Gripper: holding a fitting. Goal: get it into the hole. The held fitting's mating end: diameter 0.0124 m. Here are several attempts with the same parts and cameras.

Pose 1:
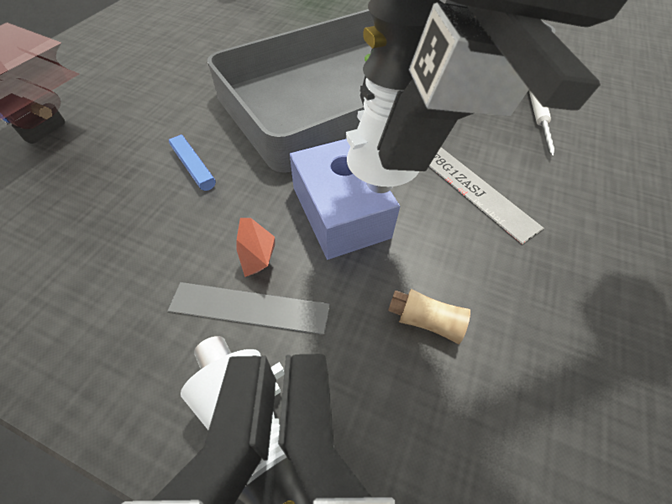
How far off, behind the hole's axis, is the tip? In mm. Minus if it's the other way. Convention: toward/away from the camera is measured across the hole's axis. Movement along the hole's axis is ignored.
-23
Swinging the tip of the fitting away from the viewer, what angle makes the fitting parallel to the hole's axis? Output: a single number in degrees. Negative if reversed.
1

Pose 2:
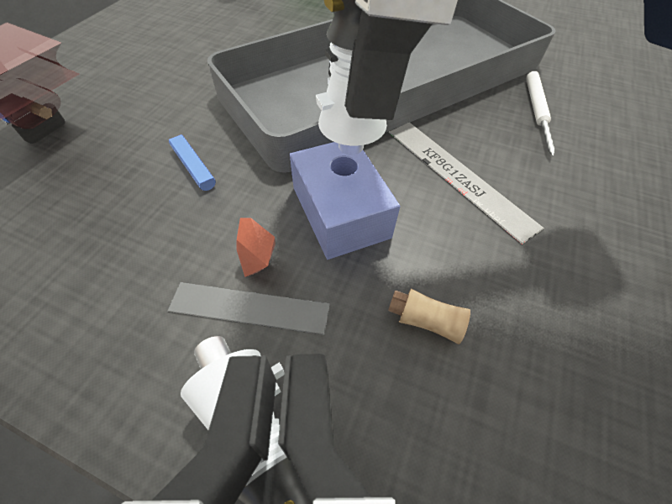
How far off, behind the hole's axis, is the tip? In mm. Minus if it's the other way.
0
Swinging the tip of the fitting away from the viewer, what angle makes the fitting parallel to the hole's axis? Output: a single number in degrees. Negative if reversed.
0

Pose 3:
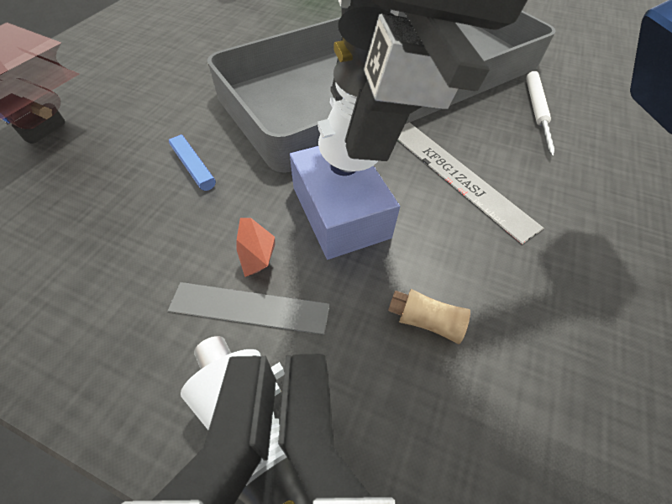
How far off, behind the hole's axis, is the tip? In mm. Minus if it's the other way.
0
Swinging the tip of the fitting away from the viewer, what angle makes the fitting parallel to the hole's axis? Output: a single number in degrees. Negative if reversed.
-9
